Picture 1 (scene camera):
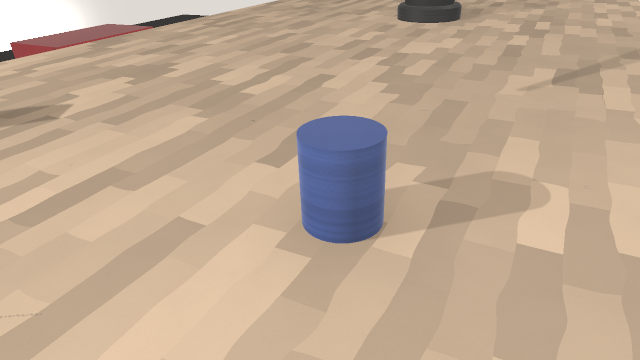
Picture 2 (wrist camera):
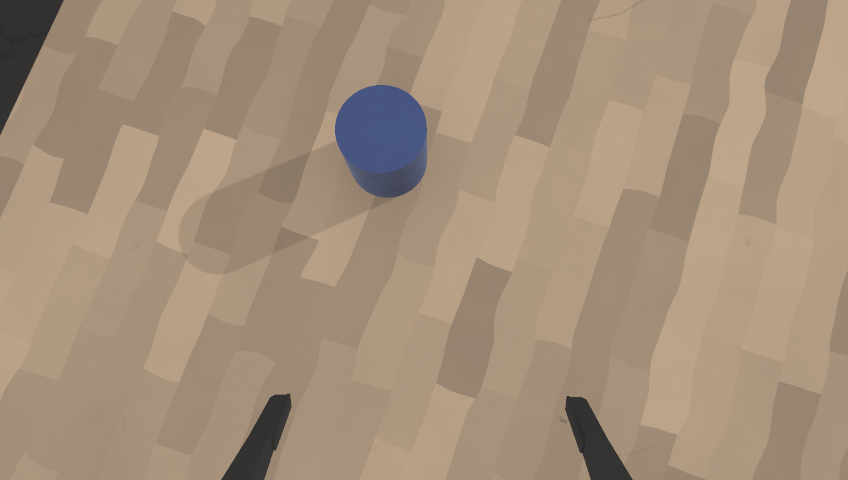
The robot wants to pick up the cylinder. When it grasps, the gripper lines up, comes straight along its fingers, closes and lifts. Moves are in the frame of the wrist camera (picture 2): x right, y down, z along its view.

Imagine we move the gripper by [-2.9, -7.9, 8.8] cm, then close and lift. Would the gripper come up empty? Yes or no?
No
